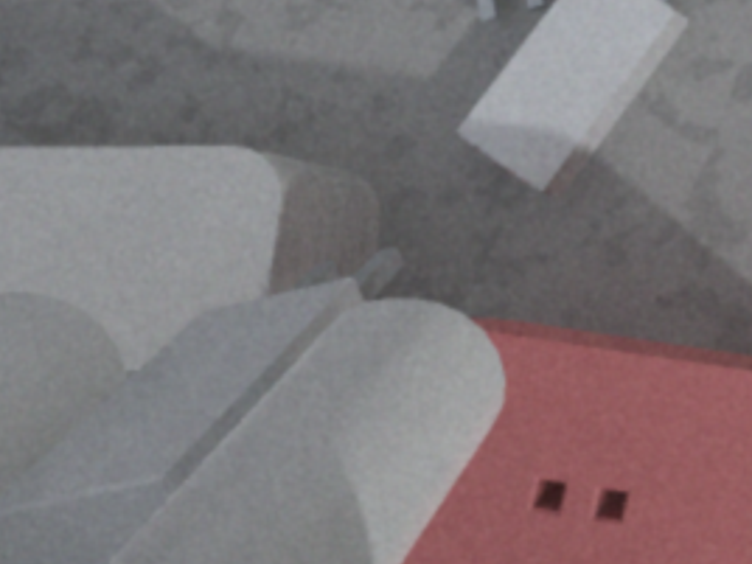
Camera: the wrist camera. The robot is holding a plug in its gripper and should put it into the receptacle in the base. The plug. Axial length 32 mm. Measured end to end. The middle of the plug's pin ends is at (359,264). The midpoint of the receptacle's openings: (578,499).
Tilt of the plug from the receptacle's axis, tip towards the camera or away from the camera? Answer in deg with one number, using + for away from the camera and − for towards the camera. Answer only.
-4

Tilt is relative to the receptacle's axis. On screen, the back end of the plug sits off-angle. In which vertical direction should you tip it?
Up

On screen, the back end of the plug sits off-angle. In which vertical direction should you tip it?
Up

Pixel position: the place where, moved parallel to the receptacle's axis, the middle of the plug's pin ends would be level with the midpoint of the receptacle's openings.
(424,271)

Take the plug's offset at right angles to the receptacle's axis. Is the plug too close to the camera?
No.

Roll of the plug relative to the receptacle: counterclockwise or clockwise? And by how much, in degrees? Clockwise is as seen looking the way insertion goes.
22 degrees counterclockwise

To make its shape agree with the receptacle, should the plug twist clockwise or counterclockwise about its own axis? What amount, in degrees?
22 degrees clockwise

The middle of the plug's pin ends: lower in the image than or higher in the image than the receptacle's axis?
higher

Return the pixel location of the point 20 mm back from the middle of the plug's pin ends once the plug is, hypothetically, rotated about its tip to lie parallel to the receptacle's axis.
(222,249)

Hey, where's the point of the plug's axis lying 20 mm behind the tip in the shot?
(214,414)

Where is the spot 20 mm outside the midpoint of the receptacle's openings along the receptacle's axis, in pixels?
(490,527)

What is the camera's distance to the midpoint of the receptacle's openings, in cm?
14.3 cm

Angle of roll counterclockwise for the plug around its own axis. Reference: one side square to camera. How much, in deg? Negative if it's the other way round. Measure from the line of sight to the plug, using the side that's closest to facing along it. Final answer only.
-31

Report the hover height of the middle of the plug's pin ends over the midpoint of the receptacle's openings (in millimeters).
12

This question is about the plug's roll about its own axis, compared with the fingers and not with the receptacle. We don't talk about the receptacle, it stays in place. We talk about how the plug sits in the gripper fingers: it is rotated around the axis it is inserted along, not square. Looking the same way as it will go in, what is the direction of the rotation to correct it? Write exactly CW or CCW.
CW

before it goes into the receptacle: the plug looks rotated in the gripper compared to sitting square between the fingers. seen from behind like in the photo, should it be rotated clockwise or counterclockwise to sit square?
clockwise

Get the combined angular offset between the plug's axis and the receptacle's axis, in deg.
31
